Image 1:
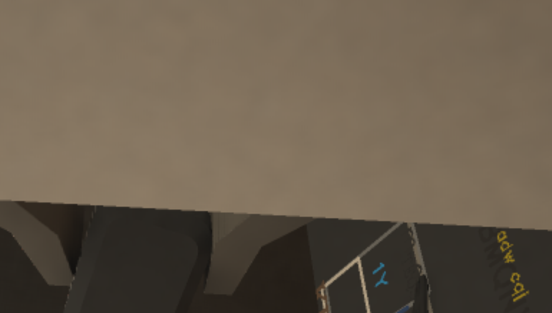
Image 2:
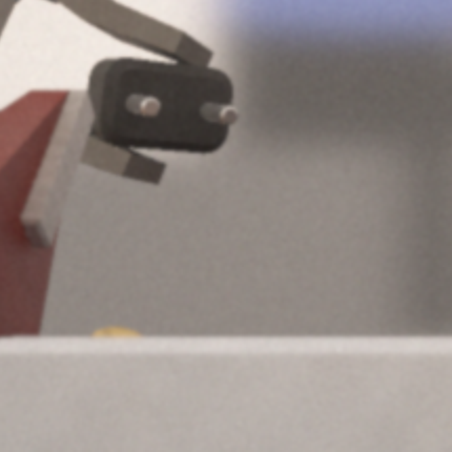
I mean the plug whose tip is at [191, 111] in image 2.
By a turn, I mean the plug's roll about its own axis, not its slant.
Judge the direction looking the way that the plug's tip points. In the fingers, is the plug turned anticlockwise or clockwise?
clockwise
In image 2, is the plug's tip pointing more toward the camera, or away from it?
toward
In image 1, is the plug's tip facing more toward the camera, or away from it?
away
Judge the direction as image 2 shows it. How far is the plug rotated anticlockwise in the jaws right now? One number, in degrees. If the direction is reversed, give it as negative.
16
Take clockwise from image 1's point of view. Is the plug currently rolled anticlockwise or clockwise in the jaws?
clockwise
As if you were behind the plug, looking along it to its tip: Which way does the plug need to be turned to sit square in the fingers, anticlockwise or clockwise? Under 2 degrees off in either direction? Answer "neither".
anticlockwise
